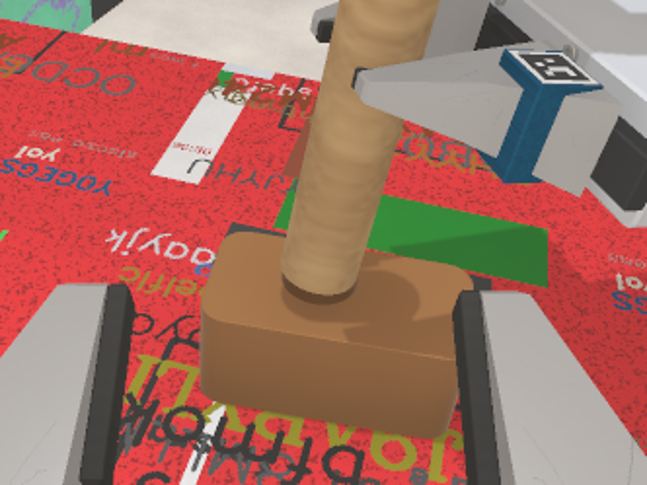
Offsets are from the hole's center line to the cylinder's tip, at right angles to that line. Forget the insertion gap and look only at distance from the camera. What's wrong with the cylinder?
Too close to the camera.

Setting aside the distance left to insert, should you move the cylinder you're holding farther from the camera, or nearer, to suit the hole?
Farther

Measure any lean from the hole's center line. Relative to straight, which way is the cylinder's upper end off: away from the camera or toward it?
Its upper end is off away from the camera.

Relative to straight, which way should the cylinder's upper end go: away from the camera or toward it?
Its upper end should go toward the camera.

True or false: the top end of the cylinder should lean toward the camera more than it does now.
True

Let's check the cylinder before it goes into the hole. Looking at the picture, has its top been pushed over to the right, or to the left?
Right

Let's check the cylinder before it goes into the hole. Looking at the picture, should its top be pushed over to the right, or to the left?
Left

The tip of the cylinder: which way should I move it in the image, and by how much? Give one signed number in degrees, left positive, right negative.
-5°
